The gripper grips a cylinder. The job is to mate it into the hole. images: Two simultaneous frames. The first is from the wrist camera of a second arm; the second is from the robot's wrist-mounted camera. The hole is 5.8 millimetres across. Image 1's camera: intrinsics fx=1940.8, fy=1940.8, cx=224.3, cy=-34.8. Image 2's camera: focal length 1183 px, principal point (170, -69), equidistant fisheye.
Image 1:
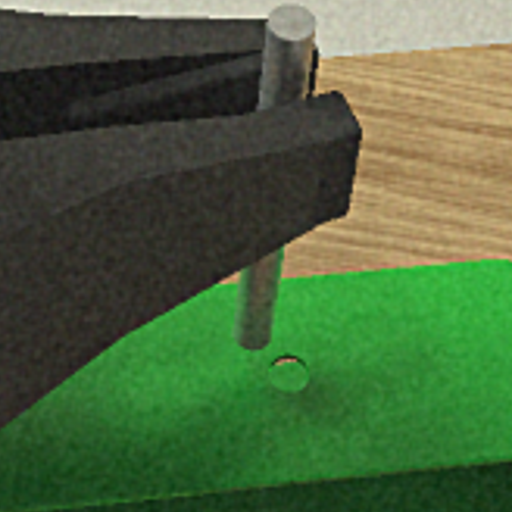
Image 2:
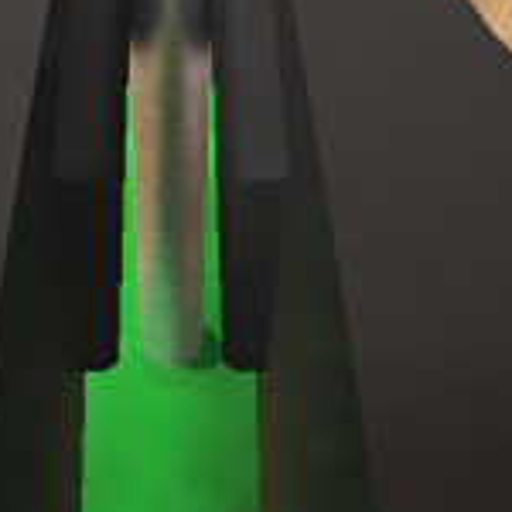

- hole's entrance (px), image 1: (289, 373)
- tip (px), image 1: (252, 333)
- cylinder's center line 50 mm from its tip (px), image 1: (282, 99)
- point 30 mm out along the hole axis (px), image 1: (306, 265)
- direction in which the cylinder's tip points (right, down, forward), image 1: [-0.06, 0.69, 0.72]
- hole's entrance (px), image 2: (198, 345)
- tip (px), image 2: (170, 341)
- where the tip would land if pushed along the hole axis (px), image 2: (163, 385)
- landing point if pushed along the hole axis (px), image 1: (249, 363)
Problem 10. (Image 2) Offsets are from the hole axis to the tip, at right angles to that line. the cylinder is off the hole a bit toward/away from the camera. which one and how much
toward, 5 mm
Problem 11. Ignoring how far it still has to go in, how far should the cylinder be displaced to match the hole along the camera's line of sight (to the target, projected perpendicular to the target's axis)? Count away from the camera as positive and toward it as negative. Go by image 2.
+5 mm
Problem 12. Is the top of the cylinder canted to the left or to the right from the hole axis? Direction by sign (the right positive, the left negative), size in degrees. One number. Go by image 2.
-5
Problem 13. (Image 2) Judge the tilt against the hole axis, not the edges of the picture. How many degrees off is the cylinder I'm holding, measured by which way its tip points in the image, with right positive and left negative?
5°
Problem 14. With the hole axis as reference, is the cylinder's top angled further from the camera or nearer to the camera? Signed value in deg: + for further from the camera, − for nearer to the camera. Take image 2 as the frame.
2
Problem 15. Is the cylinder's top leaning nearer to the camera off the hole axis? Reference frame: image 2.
no
